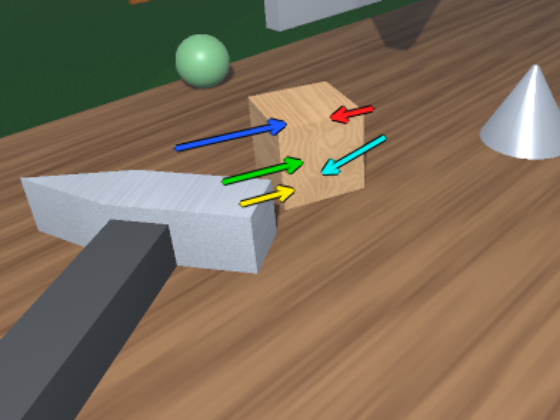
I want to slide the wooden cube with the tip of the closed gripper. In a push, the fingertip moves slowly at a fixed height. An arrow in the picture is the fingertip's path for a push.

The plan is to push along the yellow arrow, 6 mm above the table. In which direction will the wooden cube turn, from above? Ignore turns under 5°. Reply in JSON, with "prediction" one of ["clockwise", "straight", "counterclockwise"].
{"prediction": "counterclockwise"}
